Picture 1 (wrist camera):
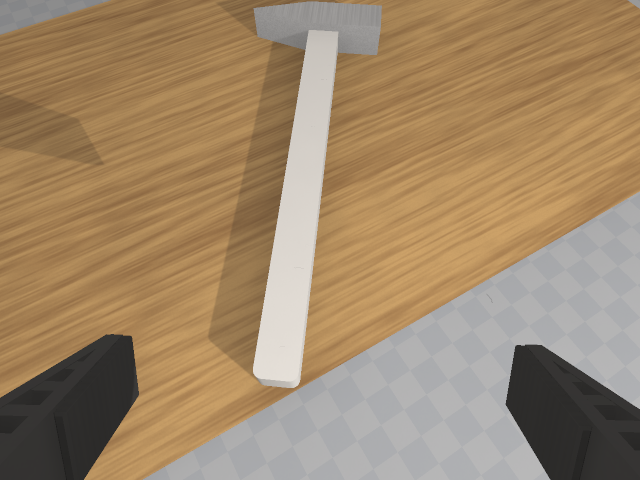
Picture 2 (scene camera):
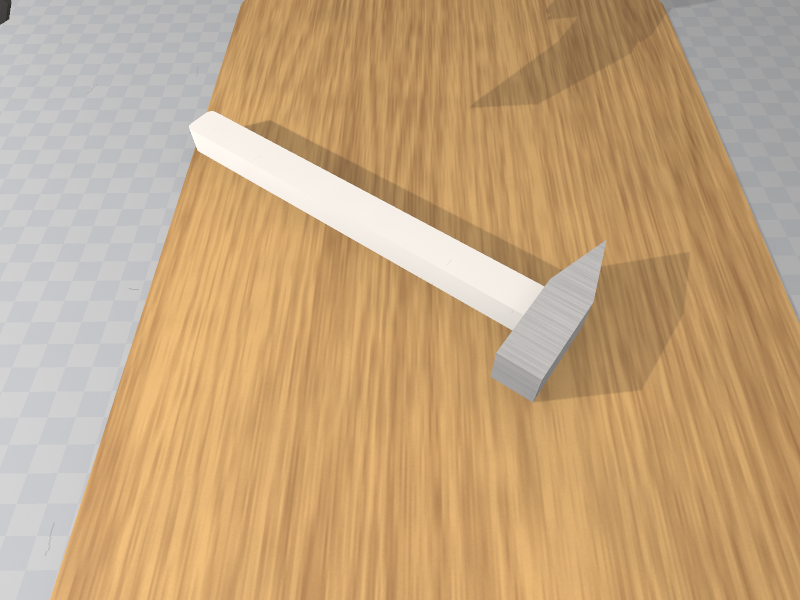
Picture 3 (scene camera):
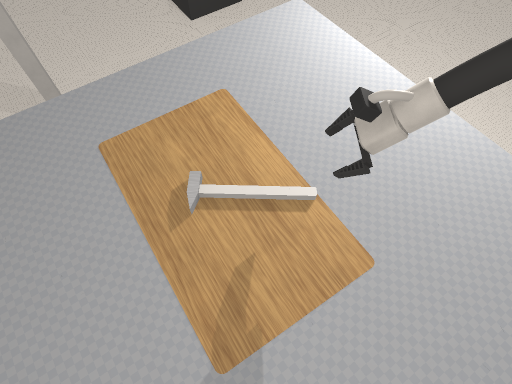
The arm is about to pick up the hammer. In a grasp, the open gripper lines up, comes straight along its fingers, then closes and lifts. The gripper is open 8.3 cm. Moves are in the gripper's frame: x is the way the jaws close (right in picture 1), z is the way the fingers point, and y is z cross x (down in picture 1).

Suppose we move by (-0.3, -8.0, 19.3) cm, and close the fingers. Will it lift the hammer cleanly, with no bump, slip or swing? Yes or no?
No

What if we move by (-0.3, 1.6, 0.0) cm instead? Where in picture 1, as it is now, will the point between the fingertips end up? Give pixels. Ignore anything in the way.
(309, 427)

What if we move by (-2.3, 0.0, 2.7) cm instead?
(240, 313)
